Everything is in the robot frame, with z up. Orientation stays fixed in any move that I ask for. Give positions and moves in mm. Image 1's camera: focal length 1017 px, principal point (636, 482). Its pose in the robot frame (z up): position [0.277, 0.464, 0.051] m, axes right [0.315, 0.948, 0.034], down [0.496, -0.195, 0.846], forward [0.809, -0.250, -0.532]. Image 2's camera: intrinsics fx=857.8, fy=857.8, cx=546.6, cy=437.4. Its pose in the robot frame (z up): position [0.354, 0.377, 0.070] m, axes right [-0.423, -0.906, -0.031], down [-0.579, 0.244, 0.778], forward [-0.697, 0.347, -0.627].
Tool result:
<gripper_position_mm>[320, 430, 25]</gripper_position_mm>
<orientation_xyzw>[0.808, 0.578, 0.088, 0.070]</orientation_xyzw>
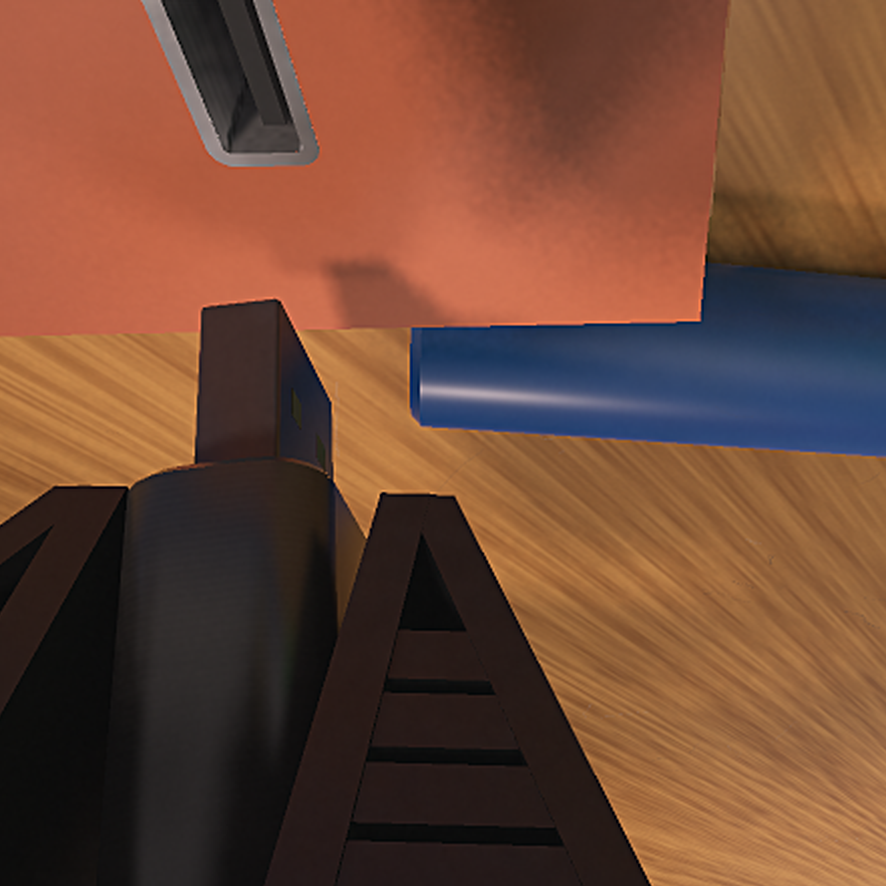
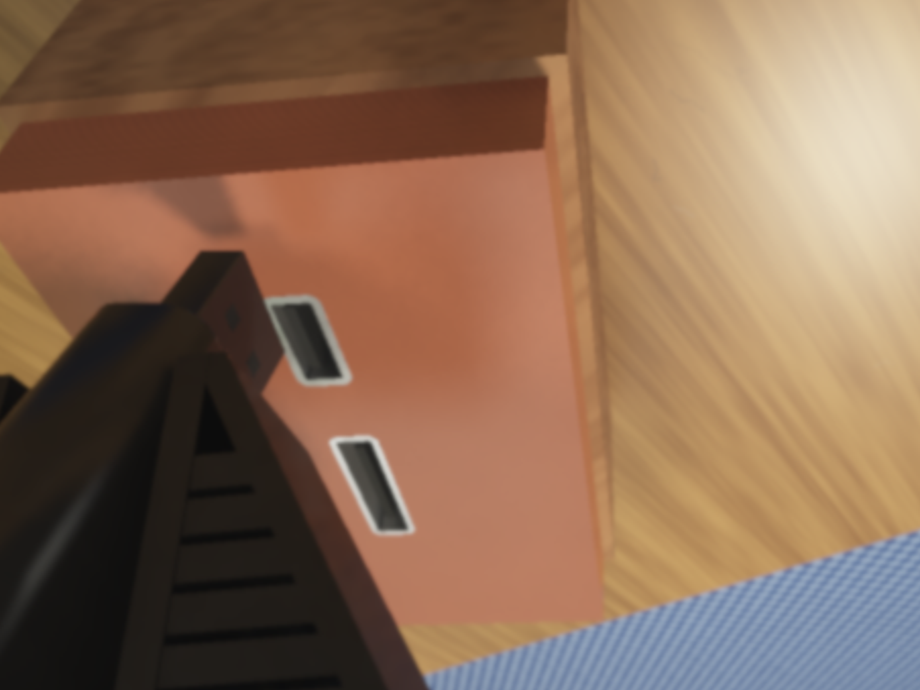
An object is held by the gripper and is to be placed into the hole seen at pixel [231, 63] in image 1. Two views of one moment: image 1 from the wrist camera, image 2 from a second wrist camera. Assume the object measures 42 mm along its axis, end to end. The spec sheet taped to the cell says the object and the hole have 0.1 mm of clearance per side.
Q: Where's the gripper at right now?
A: [320, 430, 25]

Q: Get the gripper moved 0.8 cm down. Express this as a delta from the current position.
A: [0, 0, -8]

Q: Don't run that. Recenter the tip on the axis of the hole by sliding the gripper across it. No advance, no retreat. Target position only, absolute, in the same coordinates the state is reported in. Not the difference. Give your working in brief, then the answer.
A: Now at [320, 430, 25]
Move by [-13, 5, 0]
x: 320 - 13 = 307
y: 430 + 5 = 435
z: 25 + 0 = 25
Final answer: [307, 435, 25]
